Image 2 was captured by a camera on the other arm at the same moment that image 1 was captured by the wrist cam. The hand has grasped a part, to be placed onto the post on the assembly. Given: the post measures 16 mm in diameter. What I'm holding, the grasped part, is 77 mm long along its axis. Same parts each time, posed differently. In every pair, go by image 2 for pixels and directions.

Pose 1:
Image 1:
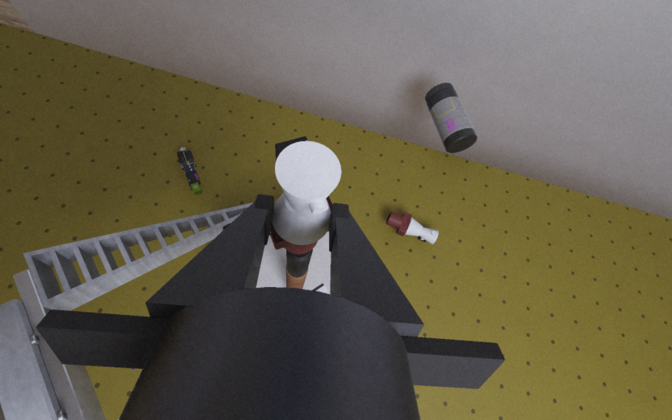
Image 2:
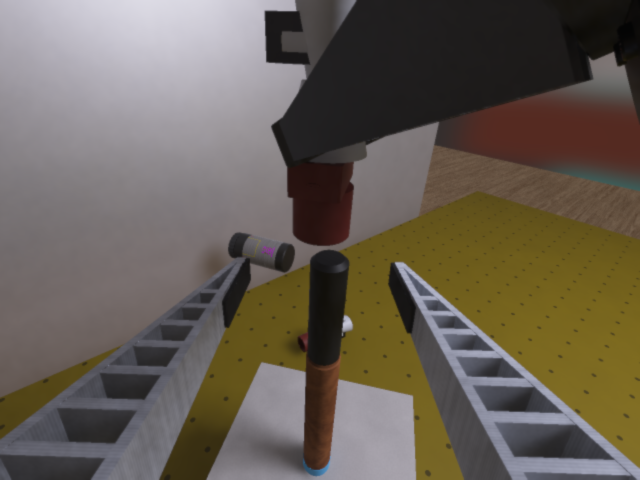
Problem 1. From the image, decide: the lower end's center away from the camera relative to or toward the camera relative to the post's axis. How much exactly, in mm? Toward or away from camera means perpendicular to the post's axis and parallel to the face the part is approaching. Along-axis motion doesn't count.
Away, 1.6 mm

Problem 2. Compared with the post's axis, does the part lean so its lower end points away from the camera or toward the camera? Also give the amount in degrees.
Toward, 0.6°
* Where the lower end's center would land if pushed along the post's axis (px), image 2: [319, 254]

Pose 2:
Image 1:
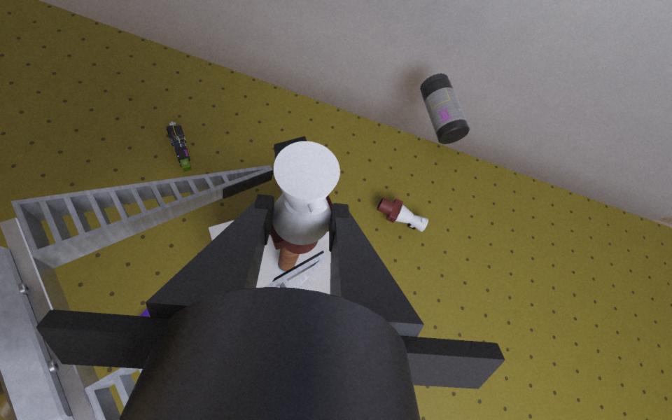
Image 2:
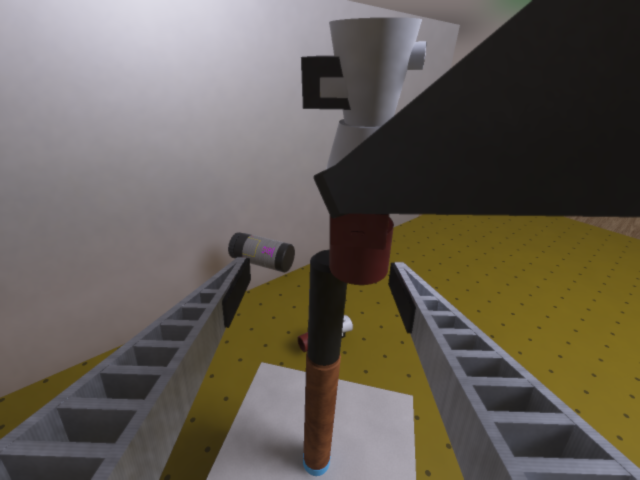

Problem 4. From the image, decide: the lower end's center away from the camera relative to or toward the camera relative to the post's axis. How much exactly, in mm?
Toward, 6.1 mm

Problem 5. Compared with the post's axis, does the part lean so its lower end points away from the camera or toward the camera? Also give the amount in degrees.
Away, 2.5°
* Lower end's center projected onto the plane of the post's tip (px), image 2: [358, 268]

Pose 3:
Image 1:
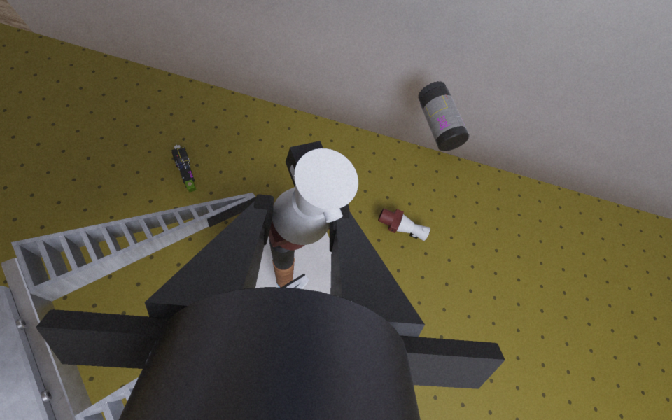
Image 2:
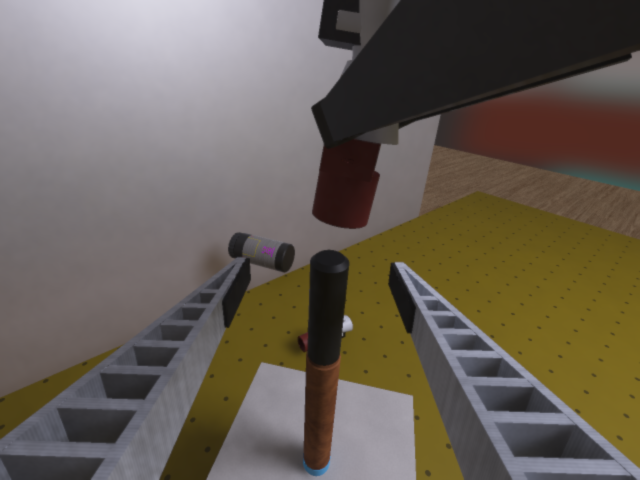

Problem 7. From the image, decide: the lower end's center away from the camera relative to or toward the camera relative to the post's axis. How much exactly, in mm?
Away, 4.9 mm

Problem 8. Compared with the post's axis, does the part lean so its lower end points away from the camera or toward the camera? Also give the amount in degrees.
Toward, 5.7°
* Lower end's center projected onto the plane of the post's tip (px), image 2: [336, 251]

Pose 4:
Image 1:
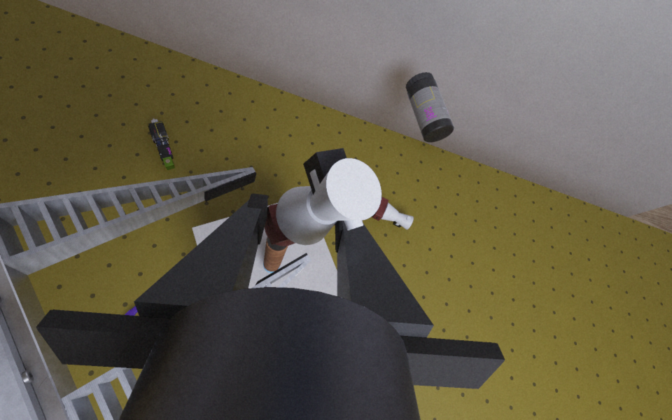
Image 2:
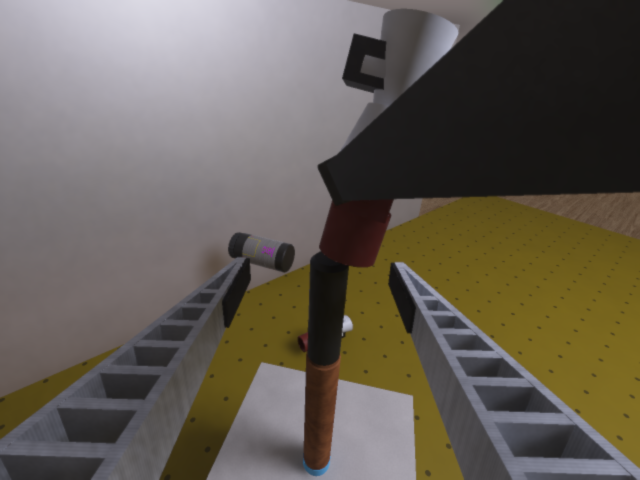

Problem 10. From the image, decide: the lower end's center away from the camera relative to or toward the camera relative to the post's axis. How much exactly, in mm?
Toward, 4.1 mm

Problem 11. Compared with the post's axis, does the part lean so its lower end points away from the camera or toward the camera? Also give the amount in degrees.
Toward, 10.7°
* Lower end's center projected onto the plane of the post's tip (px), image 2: [345, 264]

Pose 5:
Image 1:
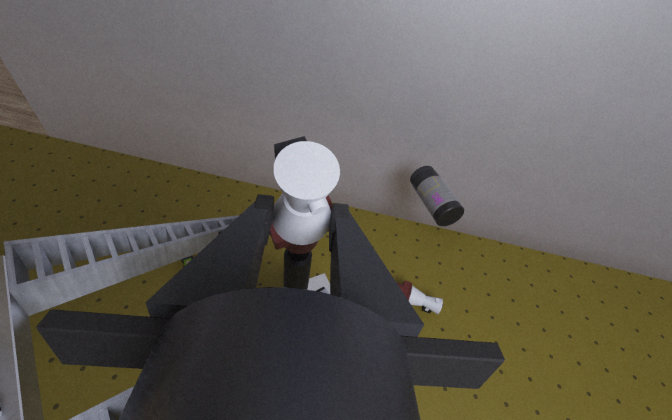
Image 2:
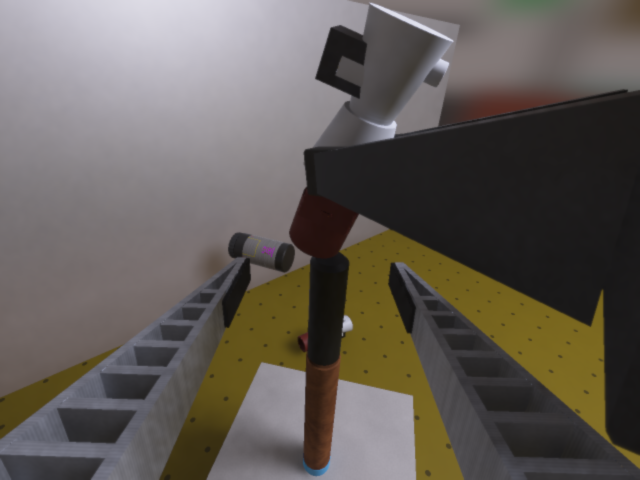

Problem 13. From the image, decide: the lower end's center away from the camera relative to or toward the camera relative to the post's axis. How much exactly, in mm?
Away, 4.6 mm

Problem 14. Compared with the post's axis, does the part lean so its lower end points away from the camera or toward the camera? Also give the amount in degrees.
Away, 11.8°
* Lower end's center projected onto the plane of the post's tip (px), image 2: [314, 250]
